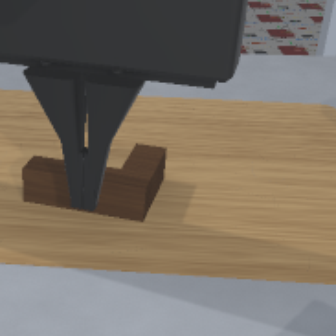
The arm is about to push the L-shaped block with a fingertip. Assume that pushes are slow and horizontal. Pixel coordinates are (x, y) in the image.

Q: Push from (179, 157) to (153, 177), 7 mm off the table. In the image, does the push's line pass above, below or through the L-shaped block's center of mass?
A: Below it

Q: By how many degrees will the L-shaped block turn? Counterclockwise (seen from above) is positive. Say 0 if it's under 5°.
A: -6
